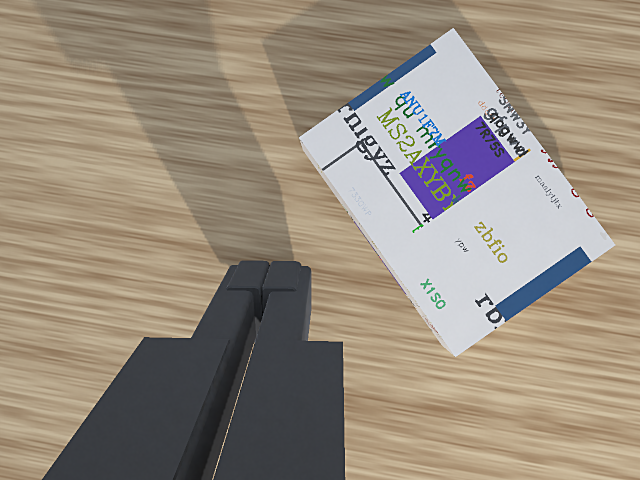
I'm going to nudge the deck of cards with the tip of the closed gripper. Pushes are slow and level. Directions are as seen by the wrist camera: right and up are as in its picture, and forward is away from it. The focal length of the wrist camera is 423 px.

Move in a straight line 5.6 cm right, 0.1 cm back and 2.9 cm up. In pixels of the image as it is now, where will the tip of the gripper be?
[420, 210]

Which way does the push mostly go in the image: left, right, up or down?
right

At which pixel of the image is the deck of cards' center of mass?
[447, 194]

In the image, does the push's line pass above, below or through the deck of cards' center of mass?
Through it

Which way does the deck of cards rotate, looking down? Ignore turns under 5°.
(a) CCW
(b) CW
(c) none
c

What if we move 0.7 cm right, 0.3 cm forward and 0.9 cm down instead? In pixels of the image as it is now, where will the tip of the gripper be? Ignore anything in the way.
[291, 309]
